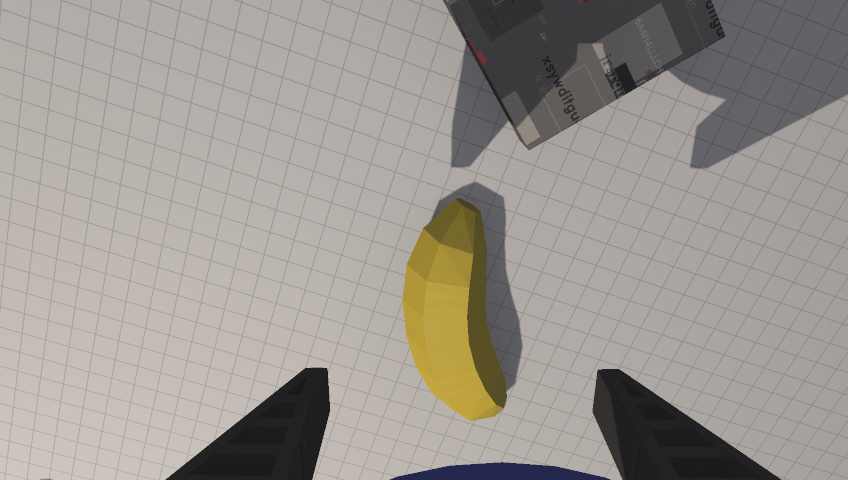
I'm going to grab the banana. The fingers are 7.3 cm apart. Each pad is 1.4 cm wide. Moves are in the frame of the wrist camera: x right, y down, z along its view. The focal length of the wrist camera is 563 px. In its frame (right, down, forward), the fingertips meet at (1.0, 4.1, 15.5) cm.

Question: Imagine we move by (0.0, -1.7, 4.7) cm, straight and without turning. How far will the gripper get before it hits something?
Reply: All the way

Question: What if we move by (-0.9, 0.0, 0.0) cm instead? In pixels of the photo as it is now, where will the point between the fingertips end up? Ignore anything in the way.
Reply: (430, 389)

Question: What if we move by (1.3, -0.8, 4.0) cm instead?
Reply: (491, 337)

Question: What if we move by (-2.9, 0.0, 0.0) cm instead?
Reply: (355, 389)

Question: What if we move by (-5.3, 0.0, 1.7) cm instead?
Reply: (285, 375)
